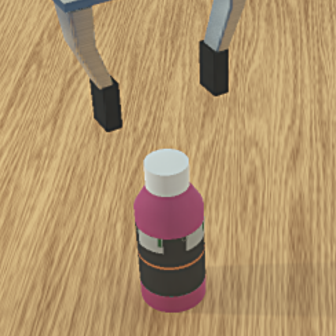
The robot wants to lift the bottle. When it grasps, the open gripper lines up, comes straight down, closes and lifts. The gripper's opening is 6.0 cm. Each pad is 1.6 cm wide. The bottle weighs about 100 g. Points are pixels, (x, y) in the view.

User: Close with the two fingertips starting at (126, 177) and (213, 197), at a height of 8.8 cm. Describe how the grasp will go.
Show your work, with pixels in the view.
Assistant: Way in: clear.
The fingers overlap it by 2.2 cm from their tips.
Width at the pads: 3.1 cm
Once gripped, the pads press on it about 30° from head-on.
Weight: about 100 g
Center of mass: (170, 237), 0.3 cm horizontally from the middle of where it's gripped
The pads can hold that.
Answer: It's held firmly, and lifts cleanly.
